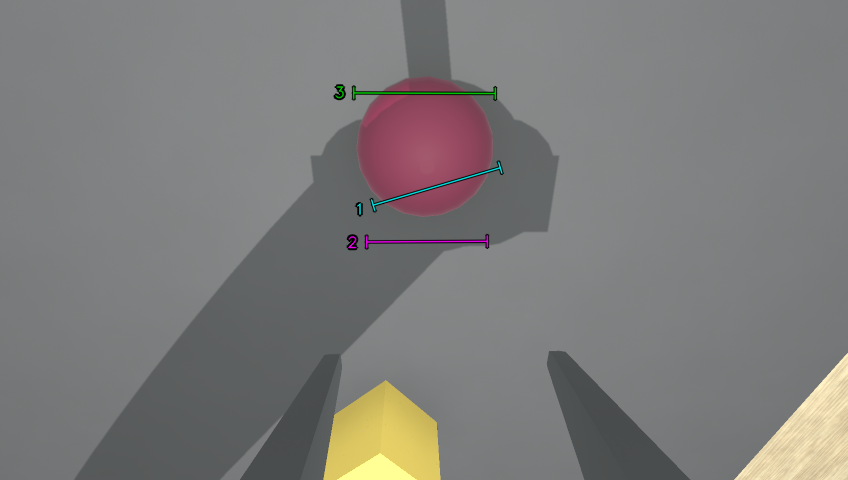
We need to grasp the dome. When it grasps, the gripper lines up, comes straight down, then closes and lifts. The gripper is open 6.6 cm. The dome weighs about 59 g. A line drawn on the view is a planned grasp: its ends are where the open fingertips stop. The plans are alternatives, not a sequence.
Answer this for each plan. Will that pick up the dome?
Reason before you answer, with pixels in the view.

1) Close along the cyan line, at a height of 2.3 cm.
Open fingertips: [373, 205] and [500, 167]
Way in: clear.
The fingers overlap it by 1.2 cm from their tips.
They meet a corner or a slope.
That's too steep for friction to hold.
Answer: No

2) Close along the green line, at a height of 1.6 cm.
Open fingertips: [353, 92] and [495, 93]
Way in: clear.
The fingers overlap it by 0.8 cm from their tips.
They only catch its edge, so the first finger pushes it aside.
Answer: No
